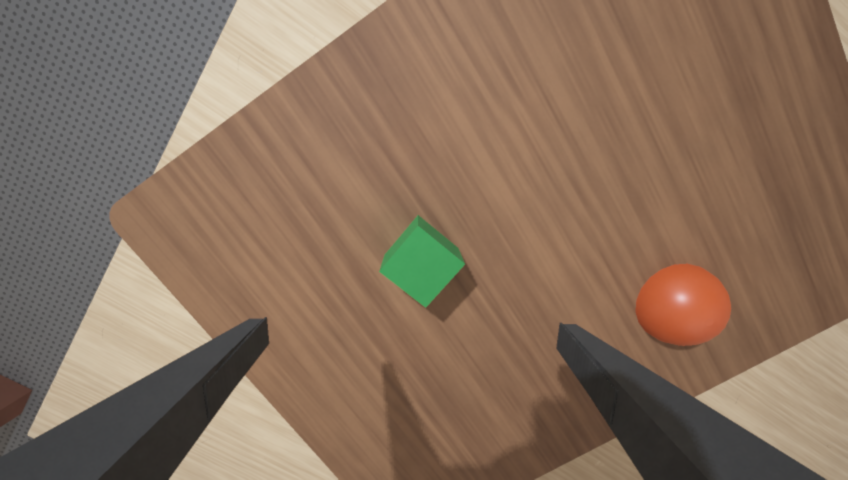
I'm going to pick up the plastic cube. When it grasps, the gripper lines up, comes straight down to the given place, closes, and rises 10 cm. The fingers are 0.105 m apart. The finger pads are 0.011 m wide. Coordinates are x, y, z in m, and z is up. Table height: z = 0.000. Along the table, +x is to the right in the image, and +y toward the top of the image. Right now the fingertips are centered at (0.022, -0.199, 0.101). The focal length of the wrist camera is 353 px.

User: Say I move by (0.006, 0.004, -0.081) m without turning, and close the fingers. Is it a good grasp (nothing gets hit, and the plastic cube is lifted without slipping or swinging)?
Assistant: Yes
